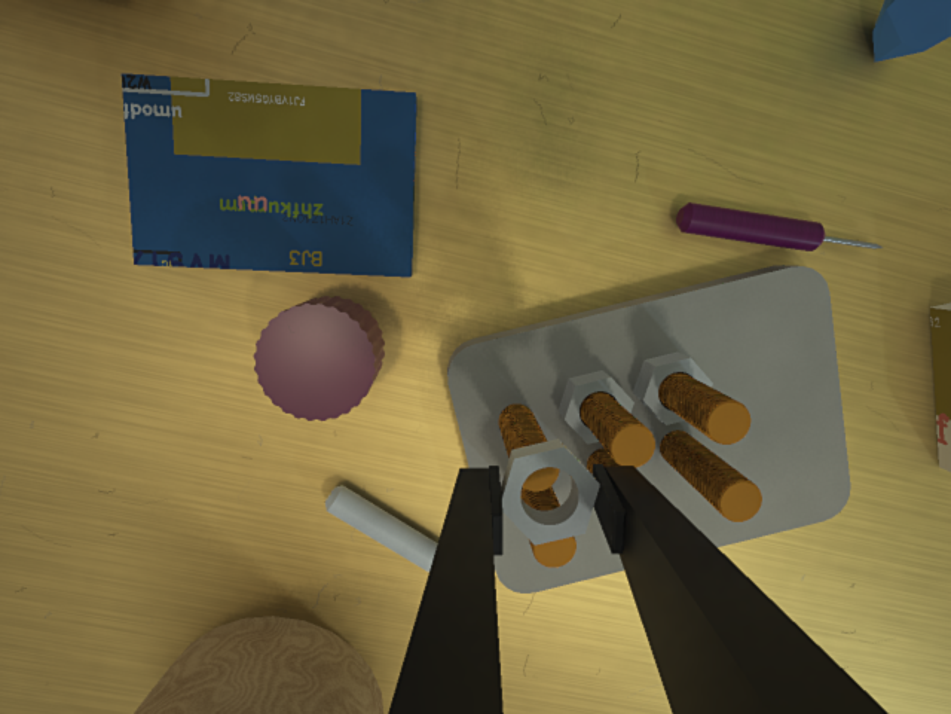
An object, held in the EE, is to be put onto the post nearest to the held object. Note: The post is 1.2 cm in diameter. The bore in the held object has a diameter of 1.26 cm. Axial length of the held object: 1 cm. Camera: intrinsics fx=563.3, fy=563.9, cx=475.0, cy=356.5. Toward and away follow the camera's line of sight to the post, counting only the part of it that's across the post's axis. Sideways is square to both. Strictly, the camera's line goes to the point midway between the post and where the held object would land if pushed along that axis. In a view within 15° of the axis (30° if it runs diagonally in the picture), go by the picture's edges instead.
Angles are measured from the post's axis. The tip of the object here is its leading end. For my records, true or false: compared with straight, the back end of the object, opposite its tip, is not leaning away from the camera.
True
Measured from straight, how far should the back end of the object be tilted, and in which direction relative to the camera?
10.0°, away from the camera
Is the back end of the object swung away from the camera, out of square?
No
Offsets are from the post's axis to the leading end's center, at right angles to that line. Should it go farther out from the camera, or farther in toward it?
Farther out from the camera, 1 mm.
